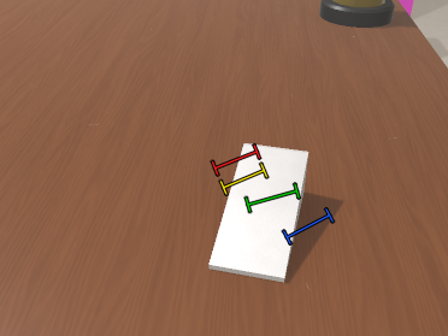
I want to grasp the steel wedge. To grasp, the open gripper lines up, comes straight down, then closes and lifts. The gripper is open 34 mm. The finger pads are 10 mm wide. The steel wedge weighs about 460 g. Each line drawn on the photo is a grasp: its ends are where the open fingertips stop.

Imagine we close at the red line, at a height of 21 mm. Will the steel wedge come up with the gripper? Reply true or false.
false
